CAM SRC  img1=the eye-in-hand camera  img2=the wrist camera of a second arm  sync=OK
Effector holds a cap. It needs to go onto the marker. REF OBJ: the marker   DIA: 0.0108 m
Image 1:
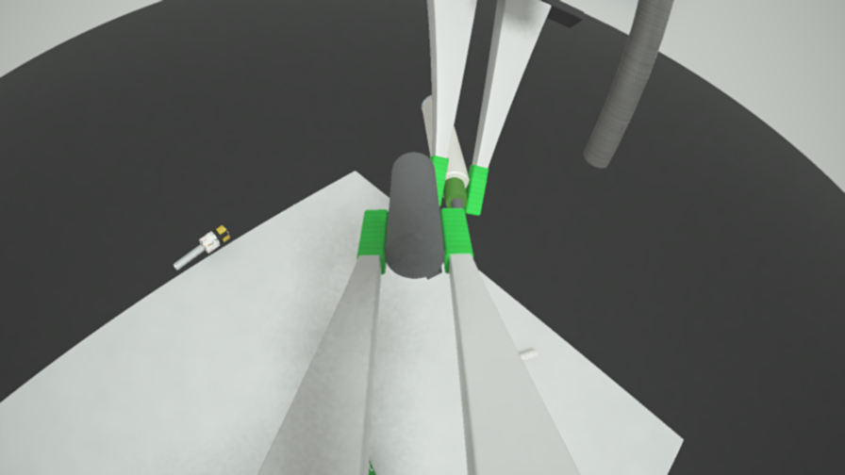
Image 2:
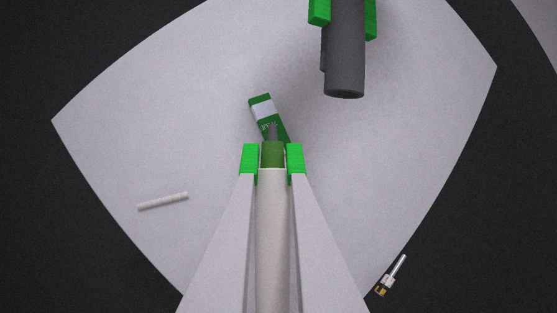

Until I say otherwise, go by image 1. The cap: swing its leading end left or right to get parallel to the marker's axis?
Left
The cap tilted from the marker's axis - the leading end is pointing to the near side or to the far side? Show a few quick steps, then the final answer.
Leading end at (413, 171)
30 mm back along its center line: (414, 216)
If it were straight, that would be at (419, 226)
The difference has a component of 10.0 px to the near side
At about 2.42 px/mm, that's 10.0 / 2.42 = 4.1 mm
Its tail end leans asin(4.1 / 30) = 8° that way, so its leading end points to the far side
Answer: Far side
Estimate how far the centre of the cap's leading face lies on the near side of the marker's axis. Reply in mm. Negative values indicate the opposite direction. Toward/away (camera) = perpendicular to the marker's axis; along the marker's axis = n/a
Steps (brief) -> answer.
Image 1: leading end at (413, 171), marker at (459, 213)
Image 2: leading end at (343, 94), marker at (272, 124)
Let g be the gap along the axis, d the offset away from image 1's camera, and s the offset to the right in image 1
s ≈ -15.1 mm
In image 1 it looks -18.8 mm out along the axis: 0.67 g + 0.74 d + 0.05 s = -18.8
In image 2 it looks 11.9 mm out along the axis: 0.98 g - 0.17 d + 0.09 s = 11.9
Solving: g = 8.0 mm, d = -31.7 mm
Answer: 31.7
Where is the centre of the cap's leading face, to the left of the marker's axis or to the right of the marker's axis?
Left
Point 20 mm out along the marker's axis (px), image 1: (466, 246)
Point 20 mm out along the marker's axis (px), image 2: (272, 82)
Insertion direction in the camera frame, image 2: [0.00, 1.00, -0.07]
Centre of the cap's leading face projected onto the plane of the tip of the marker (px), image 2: (344, 114)
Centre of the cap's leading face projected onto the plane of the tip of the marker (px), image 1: (412, 159)
